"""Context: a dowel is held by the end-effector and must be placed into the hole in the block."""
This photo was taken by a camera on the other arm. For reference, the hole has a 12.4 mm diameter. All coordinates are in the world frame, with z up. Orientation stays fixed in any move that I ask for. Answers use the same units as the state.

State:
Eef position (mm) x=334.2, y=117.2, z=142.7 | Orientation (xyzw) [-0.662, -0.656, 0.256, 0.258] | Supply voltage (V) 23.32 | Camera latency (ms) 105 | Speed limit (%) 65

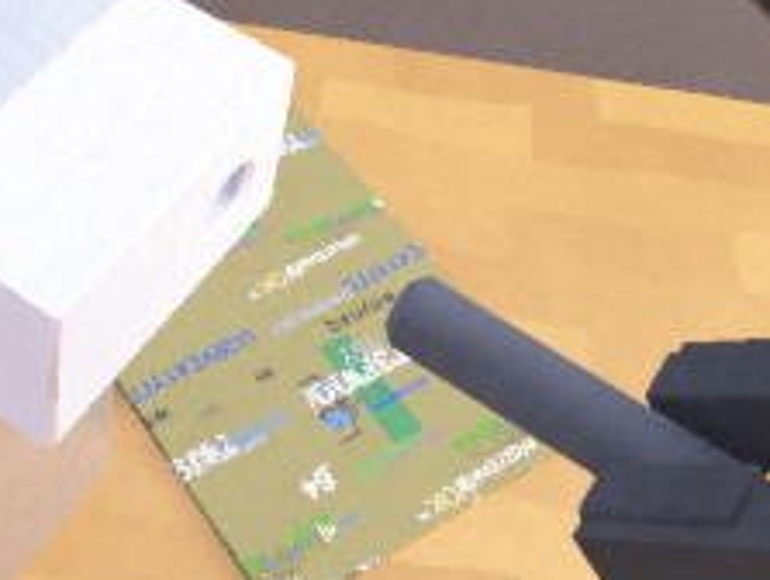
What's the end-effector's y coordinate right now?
117.2 mm
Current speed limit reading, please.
65%
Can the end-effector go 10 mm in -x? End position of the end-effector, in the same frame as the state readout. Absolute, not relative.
x=324.2, y=117.2, z=142.7
